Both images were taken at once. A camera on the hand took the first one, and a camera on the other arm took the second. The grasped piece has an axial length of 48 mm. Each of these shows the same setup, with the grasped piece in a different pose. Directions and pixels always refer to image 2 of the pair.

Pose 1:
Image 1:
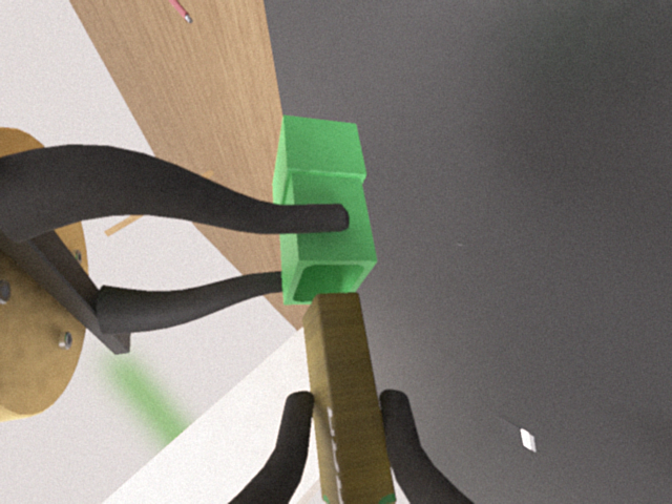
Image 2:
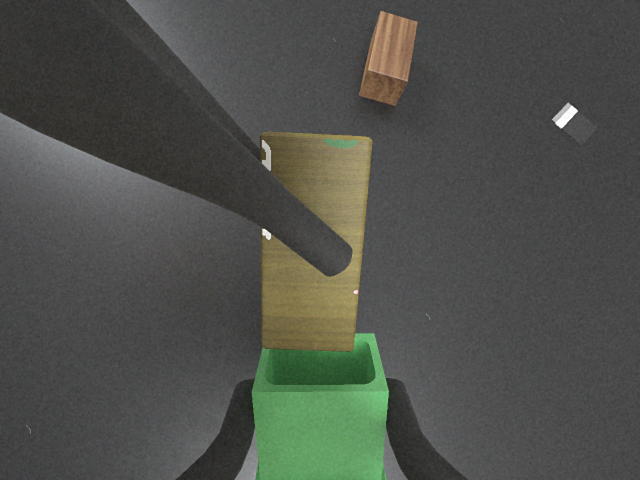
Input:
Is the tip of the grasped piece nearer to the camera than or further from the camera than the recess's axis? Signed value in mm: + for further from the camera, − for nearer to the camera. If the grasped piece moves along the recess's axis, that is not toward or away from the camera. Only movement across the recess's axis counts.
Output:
-0.8
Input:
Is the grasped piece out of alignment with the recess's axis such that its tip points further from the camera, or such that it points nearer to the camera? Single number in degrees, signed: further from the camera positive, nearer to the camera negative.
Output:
-2
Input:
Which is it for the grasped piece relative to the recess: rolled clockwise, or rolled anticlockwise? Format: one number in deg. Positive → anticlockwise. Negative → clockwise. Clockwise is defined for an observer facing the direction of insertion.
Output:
0
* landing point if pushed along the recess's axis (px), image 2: [308, 361]

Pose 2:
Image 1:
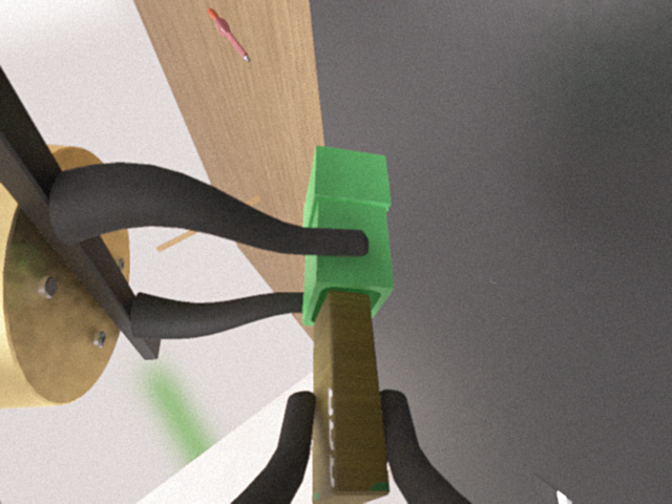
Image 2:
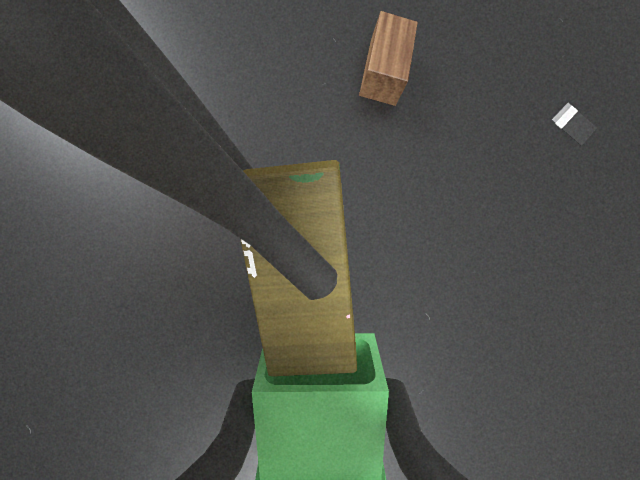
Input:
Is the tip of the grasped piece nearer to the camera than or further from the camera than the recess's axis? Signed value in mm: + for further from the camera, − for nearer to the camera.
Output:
-1.5
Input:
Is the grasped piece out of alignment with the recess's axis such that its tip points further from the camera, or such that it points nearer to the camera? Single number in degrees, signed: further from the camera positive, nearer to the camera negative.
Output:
0
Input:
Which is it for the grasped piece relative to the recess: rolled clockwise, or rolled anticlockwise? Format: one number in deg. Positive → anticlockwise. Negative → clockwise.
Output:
-4
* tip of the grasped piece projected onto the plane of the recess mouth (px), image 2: [314, 363]

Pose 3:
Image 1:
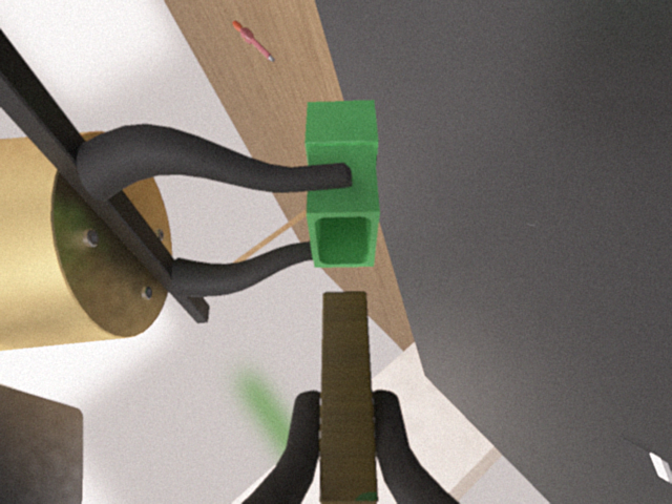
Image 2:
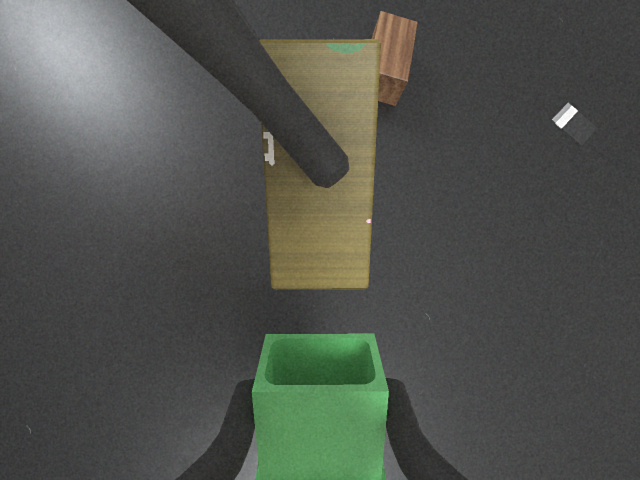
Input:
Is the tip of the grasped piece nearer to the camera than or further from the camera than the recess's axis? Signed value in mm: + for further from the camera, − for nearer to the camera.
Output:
0.0
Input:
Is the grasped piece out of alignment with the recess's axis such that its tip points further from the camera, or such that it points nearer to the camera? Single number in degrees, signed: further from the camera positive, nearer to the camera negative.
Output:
0
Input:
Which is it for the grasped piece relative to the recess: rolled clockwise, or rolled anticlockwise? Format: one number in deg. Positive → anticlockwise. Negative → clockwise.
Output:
0
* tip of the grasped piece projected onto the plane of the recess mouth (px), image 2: [320, 359]
